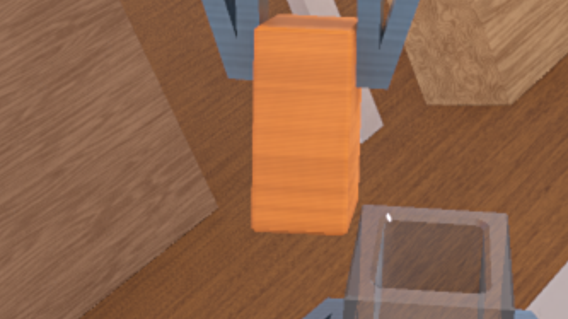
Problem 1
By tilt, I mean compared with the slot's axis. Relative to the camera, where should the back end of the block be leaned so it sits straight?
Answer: Toward the camera
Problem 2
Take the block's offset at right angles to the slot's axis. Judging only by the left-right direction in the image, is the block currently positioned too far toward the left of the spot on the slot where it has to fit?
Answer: Yes
